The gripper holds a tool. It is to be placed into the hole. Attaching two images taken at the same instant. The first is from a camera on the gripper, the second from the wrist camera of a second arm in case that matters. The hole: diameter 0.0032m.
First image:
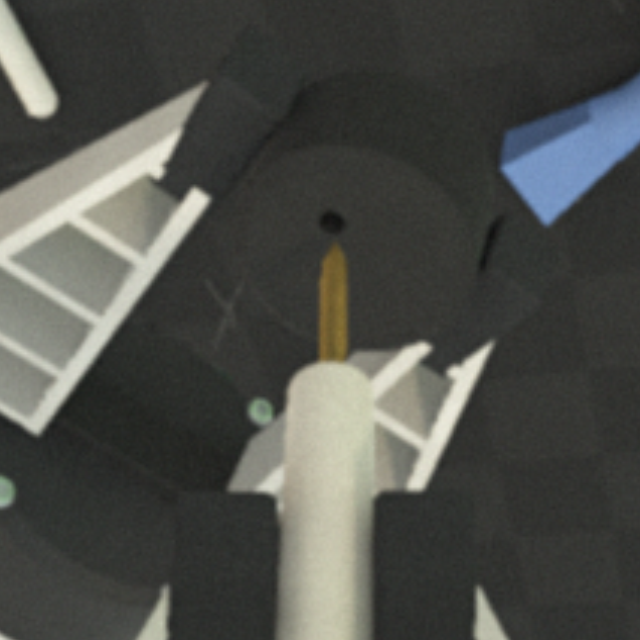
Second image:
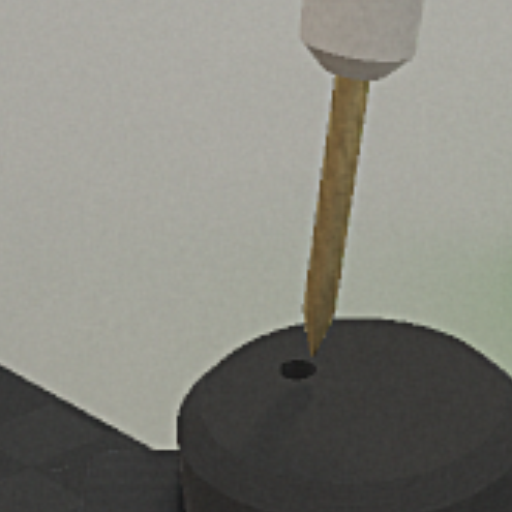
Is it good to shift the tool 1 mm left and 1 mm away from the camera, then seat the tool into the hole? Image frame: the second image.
Not yet. Tilt the tool's back end 10° left and 6° toward the camera, pivoting on its tip. Then make that move, and push it straight in.
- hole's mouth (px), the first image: (331, 222)
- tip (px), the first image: (335, 243)
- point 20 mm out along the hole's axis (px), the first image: (291, 331)
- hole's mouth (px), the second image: (297, 369)
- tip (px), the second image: (312, 355)
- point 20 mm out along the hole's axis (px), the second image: (284, 149)
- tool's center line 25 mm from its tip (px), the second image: (355, 59)
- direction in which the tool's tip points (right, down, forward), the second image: [-0.17, 0.84, 0.51]
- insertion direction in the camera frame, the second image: [0.00, 0.79, 0.61]
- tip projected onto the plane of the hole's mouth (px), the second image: (313, 374)
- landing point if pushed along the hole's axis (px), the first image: (338, 233)

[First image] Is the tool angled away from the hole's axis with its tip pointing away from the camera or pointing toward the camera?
away
